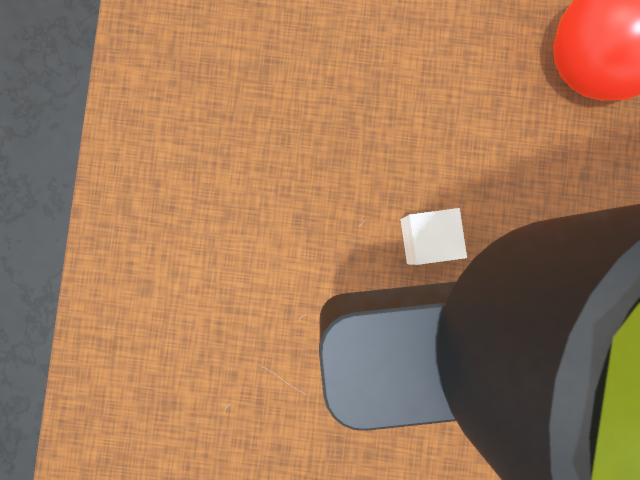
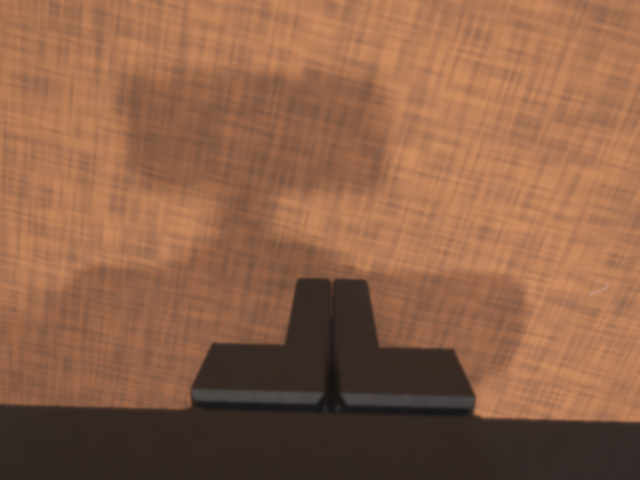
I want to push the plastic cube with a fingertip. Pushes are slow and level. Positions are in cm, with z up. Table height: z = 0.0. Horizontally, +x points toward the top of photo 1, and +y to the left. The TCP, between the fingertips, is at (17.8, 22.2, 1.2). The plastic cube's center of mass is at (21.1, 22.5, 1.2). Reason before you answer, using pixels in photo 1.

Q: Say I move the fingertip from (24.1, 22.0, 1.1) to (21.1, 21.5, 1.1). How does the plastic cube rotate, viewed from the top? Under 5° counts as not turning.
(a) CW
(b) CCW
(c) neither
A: Center of mass: (431, 237)
Path: (442, 178) to (451, 238)
Looking along the push, its line passes 1.0 cm left of the center of mass.
Pushing on the left turns it clockwise.
Answer: a
